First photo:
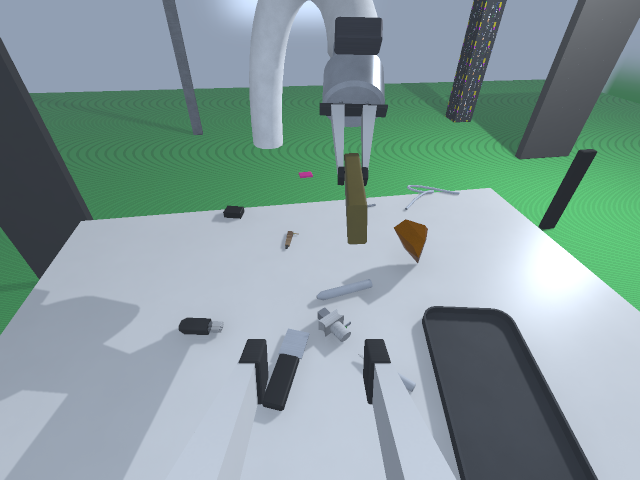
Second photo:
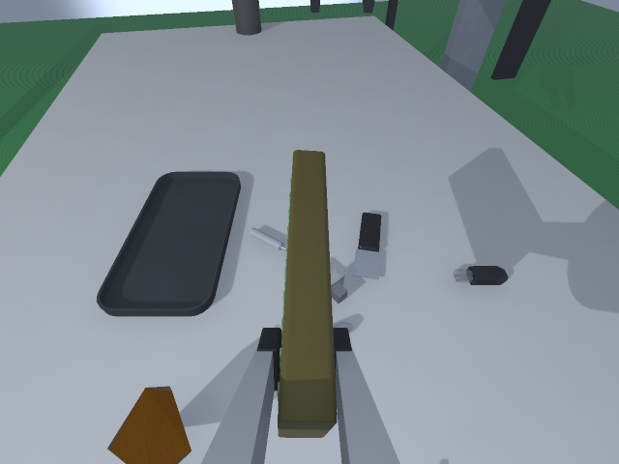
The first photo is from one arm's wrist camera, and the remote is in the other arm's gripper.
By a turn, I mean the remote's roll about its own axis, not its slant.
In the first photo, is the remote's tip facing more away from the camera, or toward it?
toward
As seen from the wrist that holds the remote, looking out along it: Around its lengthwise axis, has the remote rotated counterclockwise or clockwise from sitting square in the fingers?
clockwise
